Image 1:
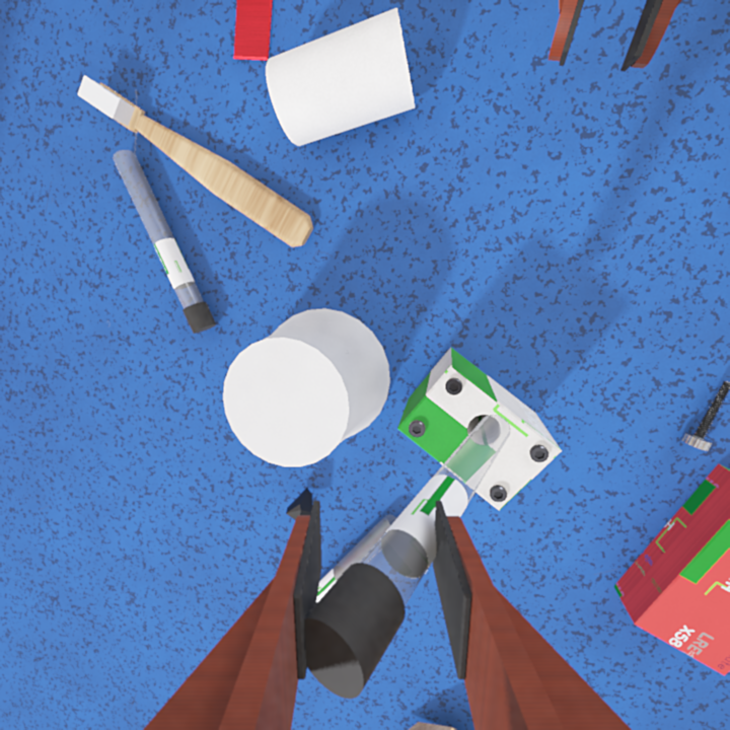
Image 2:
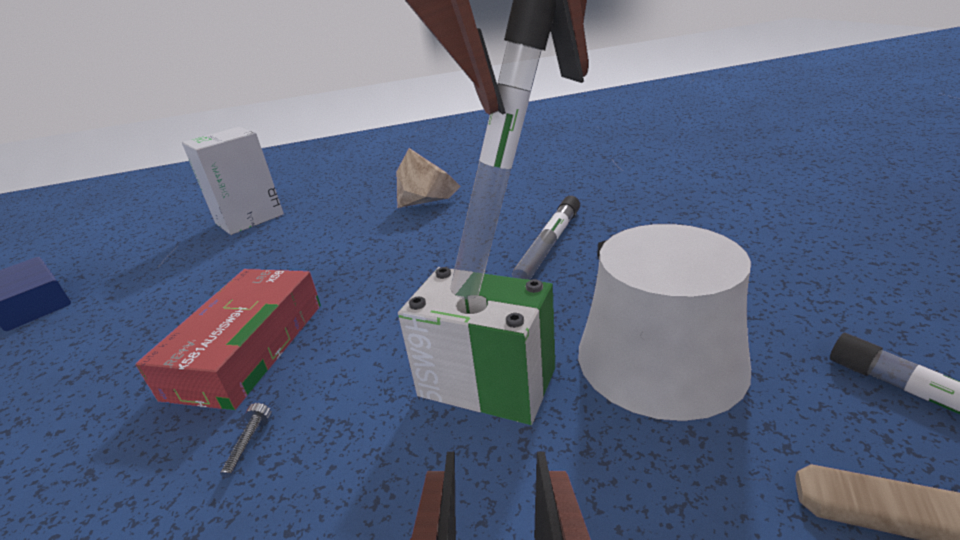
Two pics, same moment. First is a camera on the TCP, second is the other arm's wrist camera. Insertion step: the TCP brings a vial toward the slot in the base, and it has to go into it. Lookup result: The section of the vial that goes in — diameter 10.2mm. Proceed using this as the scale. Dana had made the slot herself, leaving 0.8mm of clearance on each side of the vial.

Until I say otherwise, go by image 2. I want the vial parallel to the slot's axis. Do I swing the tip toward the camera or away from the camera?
away
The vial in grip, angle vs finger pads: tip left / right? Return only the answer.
left
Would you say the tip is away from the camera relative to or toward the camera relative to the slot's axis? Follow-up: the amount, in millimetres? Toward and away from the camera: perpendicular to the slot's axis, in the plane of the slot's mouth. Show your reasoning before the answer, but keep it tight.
Image 2: tip at [464, 292], slot at [472, 303]
Image 1: tip at [495, 427], slot at [484, 430]
Let g be the gap along the axis, d the offset away from image 2's camera, and s the offset to the right in image 2
s ≈ -2.3 mm
In image 2 it looks 4.2 mm out along the axis: 0.82 g + 0.57 d = 4.2
In image 1 it looks 0.0 mm out along the axis: 0.36 g + 0.85 d - 0.38 s = 0.0
Solving: g = 8.3 mm, d = -4.5 mm
=> toward, 4.5 mm
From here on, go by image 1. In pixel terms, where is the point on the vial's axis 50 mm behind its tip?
[440, 503]
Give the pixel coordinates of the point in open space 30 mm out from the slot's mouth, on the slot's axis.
[493, 466]
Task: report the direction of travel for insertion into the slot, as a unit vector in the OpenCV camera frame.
[0.21, -0.19, 0.96]
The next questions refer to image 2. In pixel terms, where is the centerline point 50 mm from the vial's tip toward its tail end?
[498, 151]
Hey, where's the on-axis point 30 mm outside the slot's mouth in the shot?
[462, 230]
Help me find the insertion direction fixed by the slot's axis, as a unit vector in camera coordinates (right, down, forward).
[0.10, 0.85, 0.52]
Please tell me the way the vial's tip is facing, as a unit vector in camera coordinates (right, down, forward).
[-0.23, 0.89, 0.39]
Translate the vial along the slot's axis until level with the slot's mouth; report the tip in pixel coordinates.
[466, 312]
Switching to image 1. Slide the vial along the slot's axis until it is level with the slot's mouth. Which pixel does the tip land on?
[493, 419]
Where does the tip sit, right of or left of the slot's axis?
right
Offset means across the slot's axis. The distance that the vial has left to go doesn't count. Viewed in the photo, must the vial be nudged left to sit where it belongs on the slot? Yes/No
Yes
